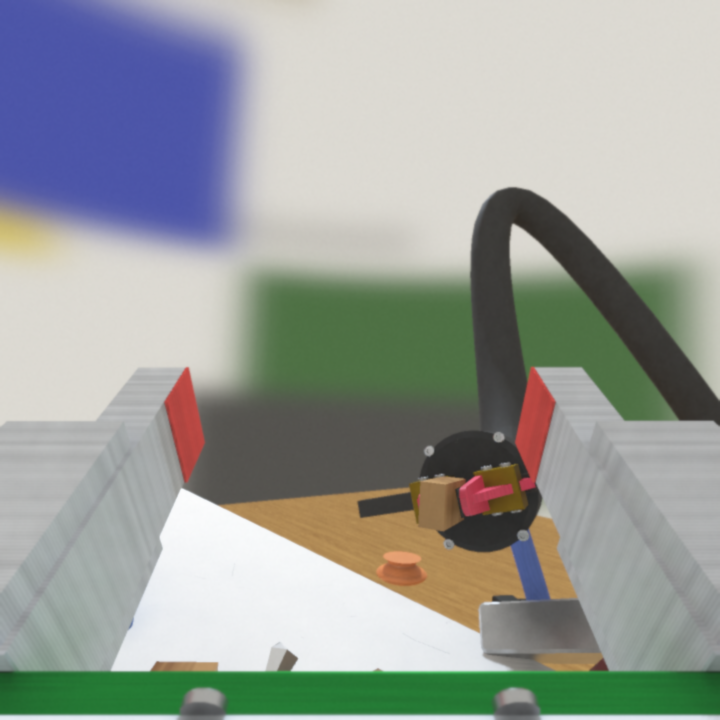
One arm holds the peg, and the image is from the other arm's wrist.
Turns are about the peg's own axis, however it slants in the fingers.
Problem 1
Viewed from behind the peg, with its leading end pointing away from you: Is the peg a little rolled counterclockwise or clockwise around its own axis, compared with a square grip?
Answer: Counterclockwise
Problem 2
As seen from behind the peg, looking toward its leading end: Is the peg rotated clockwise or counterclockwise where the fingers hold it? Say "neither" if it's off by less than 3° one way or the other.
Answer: Counterclockwise
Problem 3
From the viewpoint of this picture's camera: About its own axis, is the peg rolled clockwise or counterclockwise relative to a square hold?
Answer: Clockwise
